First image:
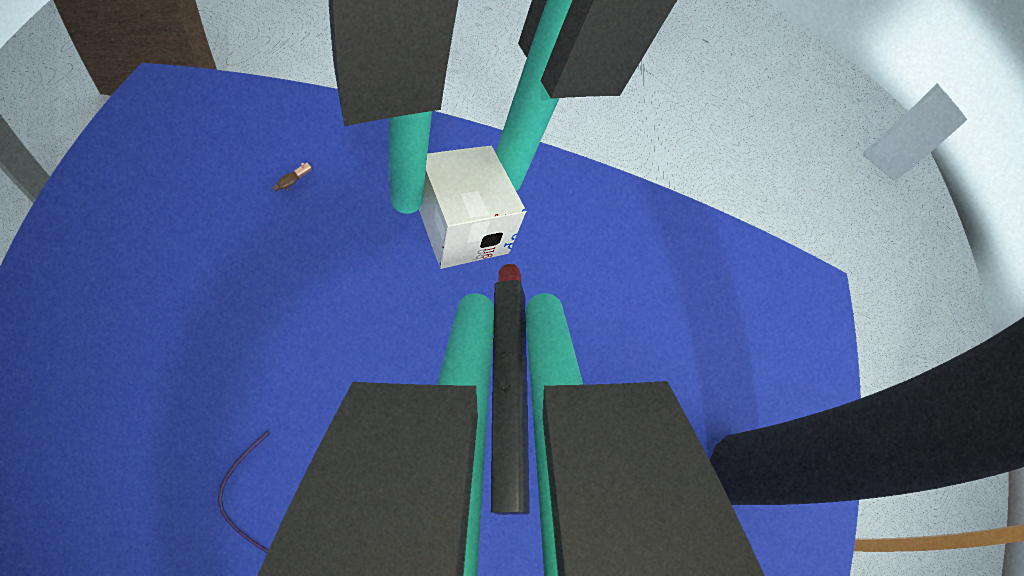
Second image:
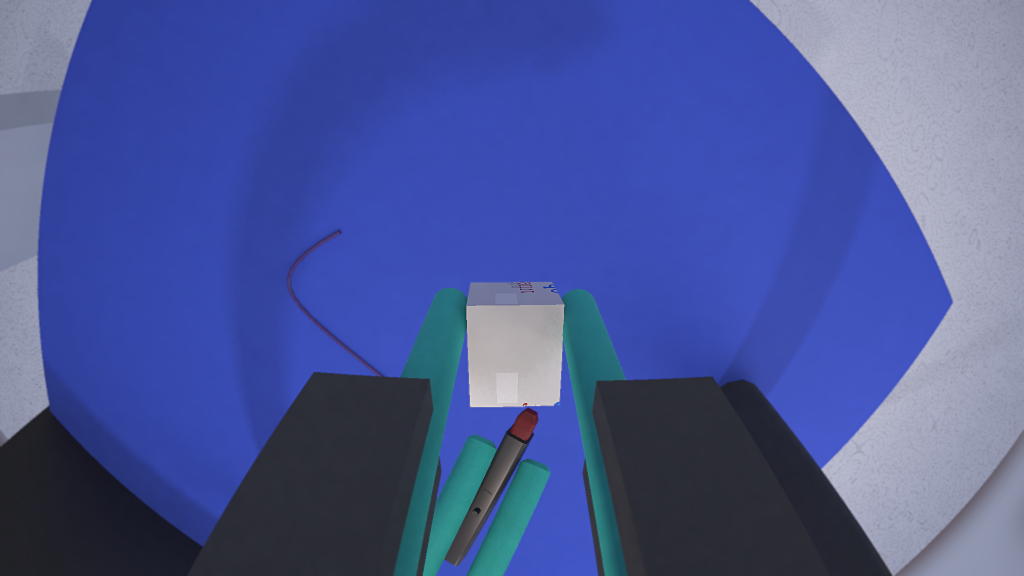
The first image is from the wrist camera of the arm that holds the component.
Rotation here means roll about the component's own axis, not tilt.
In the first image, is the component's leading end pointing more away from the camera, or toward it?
Away
